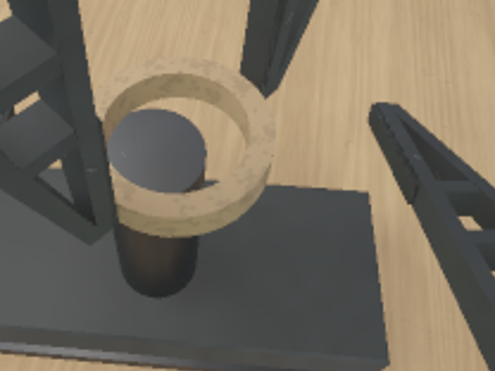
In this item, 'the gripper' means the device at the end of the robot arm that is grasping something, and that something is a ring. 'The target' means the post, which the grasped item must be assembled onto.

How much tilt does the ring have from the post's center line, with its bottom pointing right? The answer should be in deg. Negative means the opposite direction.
2
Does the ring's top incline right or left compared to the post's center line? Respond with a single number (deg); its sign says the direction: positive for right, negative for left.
-2
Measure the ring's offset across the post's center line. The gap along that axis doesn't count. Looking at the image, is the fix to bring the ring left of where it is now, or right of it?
The fix is to bring it left.
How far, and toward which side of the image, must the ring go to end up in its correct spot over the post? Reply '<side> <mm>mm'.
left 4.1mm
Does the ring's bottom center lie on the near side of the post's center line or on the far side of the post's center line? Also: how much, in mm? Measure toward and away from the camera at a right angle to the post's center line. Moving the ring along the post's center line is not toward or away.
10.0 mm to the near side
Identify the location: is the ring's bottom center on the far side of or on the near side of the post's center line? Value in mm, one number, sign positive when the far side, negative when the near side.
-10.0
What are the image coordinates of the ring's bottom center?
(176, 151)
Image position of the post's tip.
(152, 151)
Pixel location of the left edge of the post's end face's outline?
(98, 152)
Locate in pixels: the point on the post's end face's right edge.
(206, 150)
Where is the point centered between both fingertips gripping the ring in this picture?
(182, 151)
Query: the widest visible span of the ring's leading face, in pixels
188
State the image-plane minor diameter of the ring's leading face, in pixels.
156
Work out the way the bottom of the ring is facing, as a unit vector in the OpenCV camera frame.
[0.03, 0.60, 0.80]
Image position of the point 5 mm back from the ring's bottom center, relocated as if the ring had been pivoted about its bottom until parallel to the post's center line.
(176, 134)
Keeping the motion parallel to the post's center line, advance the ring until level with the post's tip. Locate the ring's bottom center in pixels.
(175, 197)
